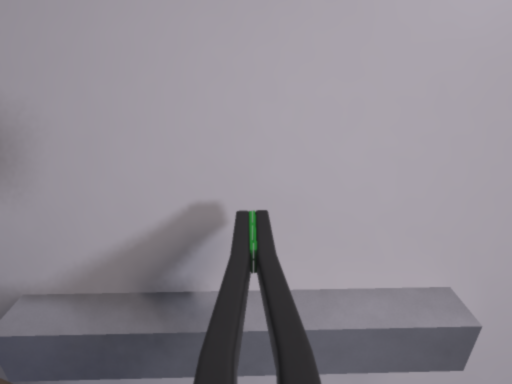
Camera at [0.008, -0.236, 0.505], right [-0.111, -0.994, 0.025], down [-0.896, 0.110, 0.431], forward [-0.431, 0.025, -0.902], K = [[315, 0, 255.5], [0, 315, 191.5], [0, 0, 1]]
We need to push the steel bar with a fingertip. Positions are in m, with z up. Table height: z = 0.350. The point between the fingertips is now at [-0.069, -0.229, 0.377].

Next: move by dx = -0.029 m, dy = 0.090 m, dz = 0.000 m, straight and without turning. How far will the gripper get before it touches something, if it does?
All the way
